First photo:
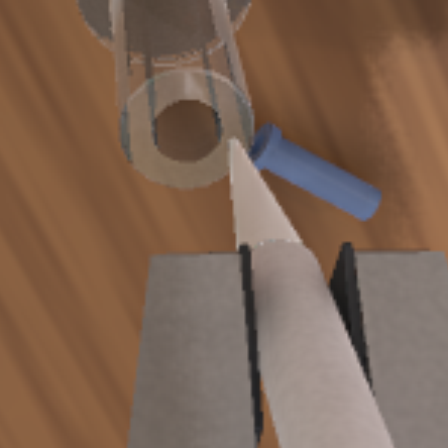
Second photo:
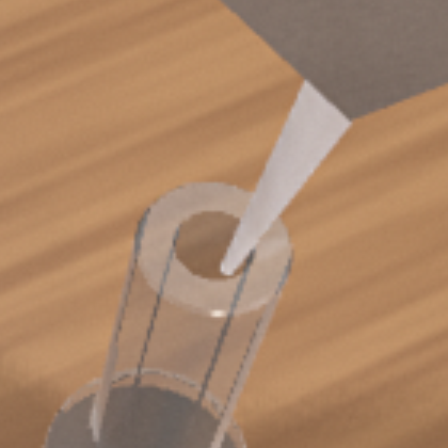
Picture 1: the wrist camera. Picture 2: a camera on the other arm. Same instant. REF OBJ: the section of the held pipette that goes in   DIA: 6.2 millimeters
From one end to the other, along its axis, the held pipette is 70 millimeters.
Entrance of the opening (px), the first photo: (187, 131)
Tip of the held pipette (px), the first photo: (233, 143)
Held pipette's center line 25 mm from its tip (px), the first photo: (264, 236)
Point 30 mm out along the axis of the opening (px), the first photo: (211, 287)
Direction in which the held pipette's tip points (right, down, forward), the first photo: [-0.02, -0.32, 0.95]
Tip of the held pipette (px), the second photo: (227, 268)
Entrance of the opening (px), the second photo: (214, 245)
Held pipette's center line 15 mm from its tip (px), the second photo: (293, 161)
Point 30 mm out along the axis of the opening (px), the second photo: (291, 2)
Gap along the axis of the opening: 3.1 mm
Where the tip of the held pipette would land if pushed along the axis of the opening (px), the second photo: (220, 288)
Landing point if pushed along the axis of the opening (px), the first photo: (230, 130)

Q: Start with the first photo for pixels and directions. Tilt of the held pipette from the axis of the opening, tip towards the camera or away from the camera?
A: Away

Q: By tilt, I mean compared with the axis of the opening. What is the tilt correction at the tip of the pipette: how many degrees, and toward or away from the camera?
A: 8° toward the camera

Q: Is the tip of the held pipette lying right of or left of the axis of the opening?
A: Right

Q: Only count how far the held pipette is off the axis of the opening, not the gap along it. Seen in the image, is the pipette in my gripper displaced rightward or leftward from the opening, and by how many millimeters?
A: Rightward, 4.4 mm

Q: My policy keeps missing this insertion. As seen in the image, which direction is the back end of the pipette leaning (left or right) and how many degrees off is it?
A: Right, 2 degrees

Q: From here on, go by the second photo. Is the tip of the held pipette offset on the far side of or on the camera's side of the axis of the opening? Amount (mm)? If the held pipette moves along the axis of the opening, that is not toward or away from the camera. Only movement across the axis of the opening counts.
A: 4.2 mm to the camera's side
